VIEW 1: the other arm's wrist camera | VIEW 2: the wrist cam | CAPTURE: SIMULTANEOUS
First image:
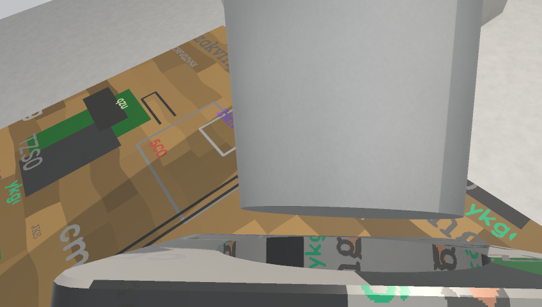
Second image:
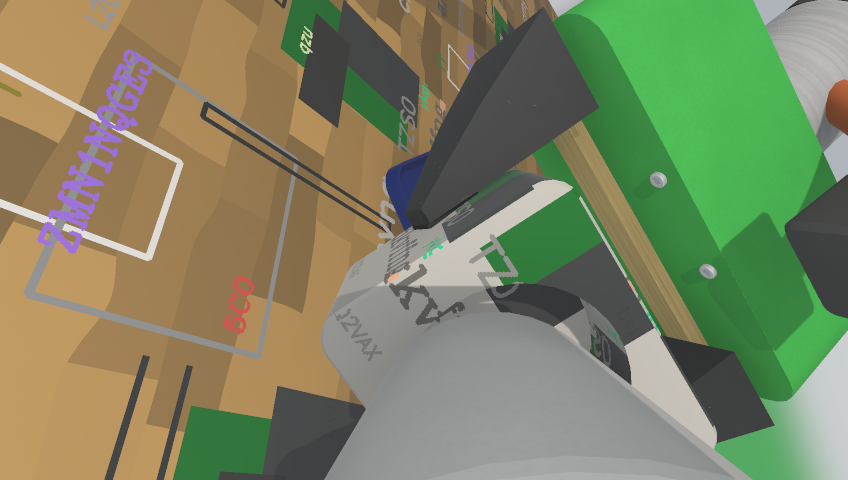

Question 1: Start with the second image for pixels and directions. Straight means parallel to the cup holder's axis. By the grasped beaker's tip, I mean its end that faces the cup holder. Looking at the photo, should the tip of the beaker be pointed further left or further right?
It should be pointed further left.
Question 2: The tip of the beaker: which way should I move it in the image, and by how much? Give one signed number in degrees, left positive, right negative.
3°
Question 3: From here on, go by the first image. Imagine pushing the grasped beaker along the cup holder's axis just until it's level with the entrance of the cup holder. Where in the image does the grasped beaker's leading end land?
x=344, y=243
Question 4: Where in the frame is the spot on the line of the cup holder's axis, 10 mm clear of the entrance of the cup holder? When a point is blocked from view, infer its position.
x=340, y=204
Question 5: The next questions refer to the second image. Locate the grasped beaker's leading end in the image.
x=491, y=420
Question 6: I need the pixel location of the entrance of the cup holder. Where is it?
x=517, y=394
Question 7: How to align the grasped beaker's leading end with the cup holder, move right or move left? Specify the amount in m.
0.0080 m right
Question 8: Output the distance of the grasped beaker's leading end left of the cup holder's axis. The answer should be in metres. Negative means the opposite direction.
0.0080
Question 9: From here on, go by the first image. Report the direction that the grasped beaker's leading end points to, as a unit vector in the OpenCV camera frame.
[-0.05, 0.97, -0.23]
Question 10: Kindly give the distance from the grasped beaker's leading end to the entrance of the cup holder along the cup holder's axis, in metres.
0.0076
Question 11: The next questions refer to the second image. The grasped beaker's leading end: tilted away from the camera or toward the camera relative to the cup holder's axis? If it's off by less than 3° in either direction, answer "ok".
ok
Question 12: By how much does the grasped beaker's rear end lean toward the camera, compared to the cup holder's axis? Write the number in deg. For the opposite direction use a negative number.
1
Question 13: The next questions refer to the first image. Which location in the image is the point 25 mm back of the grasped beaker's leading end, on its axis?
x=342, y=123
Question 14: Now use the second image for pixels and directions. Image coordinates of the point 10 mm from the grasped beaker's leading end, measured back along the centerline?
x=496, y=447
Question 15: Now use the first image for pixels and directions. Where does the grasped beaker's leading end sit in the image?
x=343, y=213
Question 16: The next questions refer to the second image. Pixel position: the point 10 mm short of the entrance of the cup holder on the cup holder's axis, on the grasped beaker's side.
x=527, y=416
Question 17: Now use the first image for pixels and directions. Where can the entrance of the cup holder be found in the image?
x=341, y=247
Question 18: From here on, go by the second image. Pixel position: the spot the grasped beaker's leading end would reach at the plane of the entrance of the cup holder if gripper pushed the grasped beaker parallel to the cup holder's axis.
x=486, y=403
